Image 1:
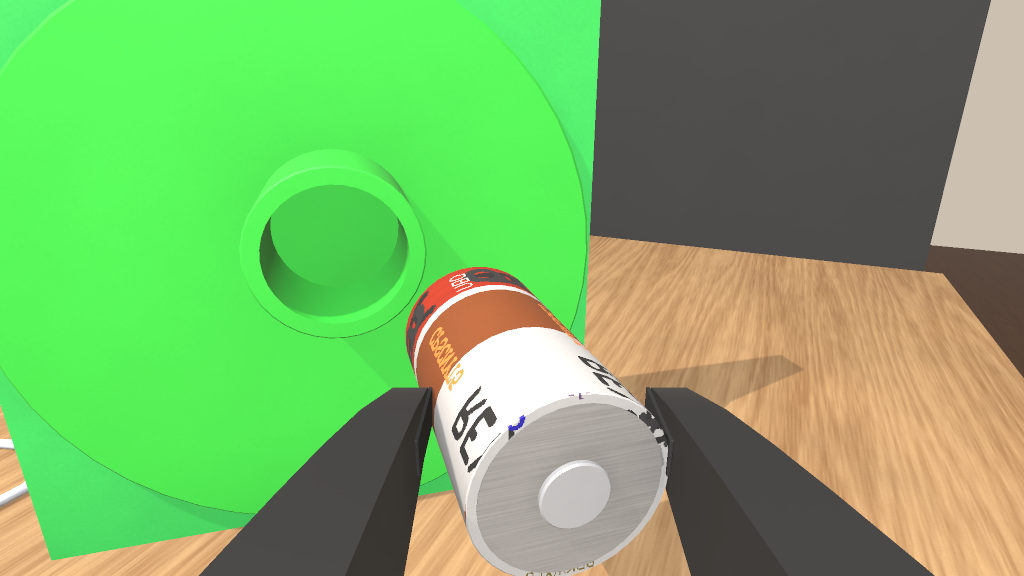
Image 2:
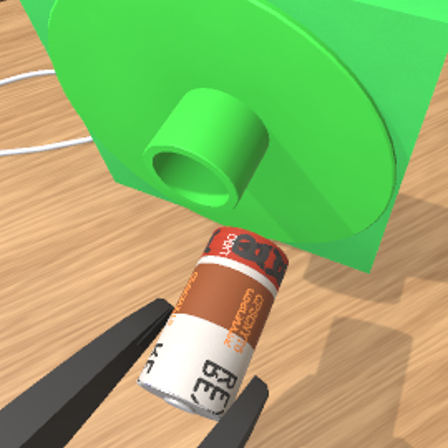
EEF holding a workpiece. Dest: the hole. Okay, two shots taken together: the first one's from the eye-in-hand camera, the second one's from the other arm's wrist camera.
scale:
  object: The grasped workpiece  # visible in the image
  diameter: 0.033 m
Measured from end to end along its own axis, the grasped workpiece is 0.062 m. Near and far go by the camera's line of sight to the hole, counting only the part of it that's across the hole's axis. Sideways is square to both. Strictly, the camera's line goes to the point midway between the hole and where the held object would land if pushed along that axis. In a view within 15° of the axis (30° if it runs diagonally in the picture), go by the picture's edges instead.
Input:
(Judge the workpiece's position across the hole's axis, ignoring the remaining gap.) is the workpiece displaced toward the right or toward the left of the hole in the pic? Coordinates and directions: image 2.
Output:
toward the right

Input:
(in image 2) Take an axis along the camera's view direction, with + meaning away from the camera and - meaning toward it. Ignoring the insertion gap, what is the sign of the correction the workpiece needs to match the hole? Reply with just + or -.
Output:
-

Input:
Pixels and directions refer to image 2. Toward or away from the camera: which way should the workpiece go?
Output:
Toward the camera

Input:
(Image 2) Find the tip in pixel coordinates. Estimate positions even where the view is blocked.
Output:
x=250, y=249

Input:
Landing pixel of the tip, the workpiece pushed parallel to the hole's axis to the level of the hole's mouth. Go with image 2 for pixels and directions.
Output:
x=261, y=227

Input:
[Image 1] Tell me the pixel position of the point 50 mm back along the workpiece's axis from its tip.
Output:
x=547, y=450

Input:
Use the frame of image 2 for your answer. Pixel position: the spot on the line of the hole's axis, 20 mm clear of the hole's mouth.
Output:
x=164, y=221

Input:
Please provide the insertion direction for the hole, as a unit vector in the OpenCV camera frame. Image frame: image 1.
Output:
[-0.27, -0.33, 0.90]

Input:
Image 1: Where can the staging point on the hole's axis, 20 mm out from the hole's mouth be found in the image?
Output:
x=337, y=284

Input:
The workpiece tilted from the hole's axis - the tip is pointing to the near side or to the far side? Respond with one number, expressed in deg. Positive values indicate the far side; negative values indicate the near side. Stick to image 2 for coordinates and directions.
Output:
1

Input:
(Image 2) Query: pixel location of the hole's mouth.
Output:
x=190, y=180

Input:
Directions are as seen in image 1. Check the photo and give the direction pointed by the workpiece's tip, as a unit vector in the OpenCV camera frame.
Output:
[-0.30, -0.33, 0.90]

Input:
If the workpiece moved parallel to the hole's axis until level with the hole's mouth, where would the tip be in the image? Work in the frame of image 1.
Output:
x=465, y=315

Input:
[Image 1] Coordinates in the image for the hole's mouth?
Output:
x=336, y=256

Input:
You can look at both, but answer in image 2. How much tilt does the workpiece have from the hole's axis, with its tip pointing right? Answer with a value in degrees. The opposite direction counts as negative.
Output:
-2

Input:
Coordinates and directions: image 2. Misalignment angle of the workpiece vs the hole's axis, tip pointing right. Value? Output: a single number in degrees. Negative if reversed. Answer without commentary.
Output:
-2

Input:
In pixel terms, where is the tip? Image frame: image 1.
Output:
x=474, y=331

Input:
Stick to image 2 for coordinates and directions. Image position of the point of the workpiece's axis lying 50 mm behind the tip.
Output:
x=195, y=371
